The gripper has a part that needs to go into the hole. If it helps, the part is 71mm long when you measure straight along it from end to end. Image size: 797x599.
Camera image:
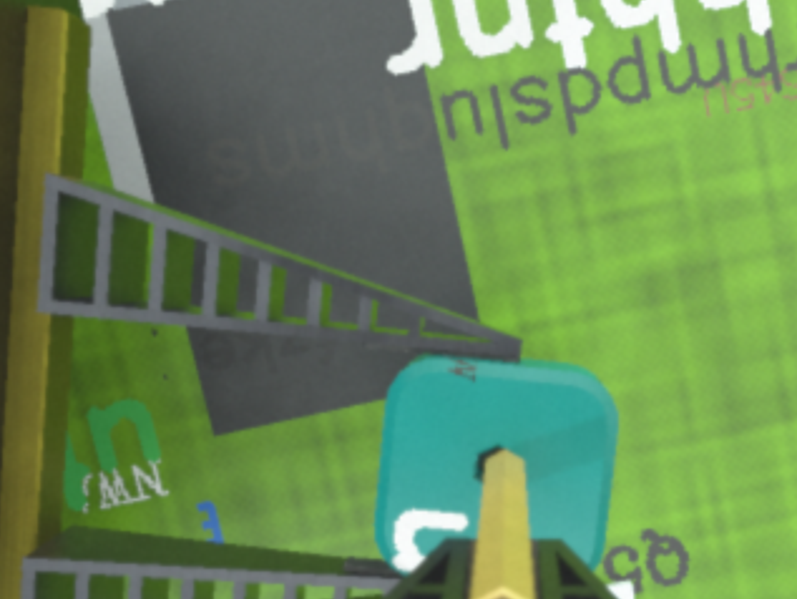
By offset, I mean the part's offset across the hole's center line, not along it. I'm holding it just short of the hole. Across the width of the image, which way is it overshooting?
To the right.
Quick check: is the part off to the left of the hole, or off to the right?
It's off to the right.
